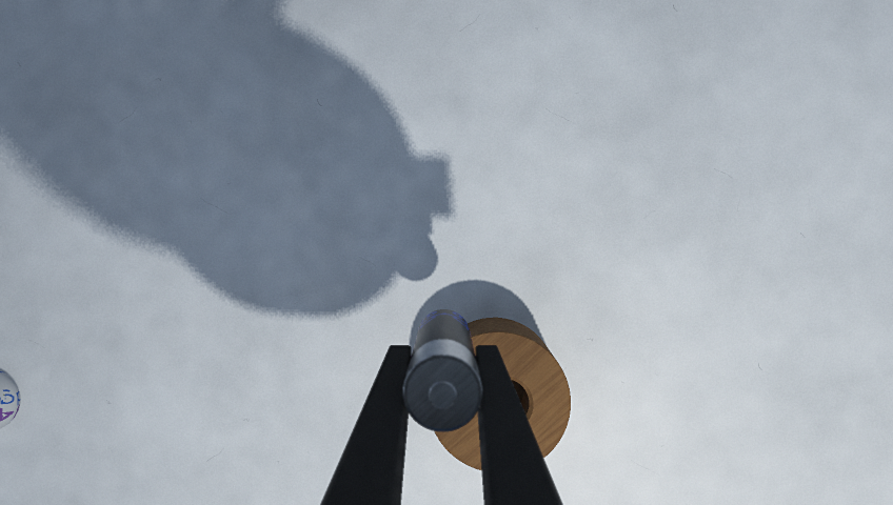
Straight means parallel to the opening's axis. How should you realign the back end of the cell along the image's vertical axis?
Tilt it up
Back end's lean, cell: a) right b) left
a
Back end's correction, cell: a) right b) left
b
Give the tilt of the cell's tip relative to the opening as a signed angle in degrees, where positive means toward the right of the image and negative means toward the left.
-3°
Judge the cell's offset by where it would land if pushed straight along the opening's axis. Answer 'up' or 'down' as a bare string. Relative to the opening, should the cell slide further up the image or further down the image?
down
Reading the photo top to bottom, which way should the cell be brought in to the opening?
Toward the bottom
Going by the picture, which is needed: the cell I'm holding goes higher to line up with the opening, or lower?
lower
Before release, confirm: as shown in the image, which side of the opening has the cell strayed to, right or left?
Left
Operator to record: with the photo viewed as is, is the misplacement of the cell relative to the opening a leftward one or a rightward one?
Leftward
